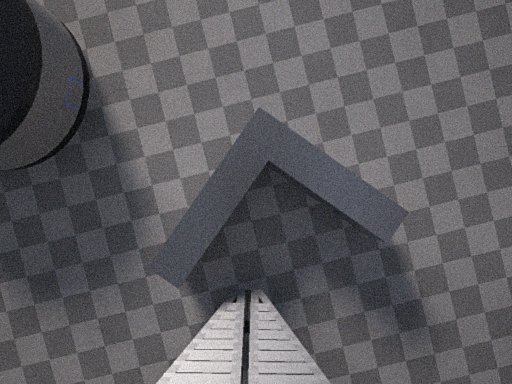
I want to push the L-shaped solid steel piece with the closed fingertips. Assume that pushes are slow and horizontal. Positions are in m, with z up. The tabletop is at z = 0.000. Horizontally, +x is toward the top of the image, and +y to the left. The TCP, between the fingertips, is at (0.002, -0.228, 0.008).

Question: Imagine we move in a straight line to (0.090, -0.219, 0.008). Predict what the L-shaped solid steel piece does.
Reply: It slides, and turns clockwise by about 50° (seen from above).
